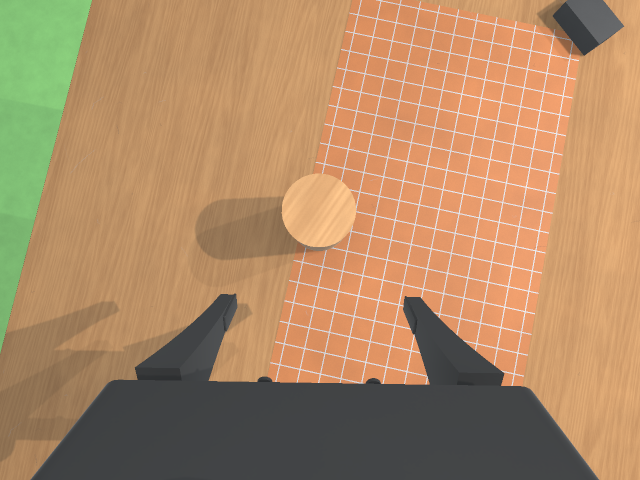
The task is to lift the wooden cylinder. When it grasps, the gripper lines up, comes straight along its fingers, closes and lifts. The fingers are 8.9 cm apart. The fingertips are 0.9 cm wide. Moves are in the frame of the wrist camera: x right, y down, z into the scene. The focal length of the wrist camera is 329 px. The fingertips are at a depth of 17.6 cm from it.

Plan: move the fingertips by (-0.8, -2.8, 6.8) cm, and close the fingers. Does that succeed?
No

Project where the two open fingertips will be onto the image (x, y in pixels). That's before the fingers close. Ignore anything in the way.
(249, 245) and (369, 246)
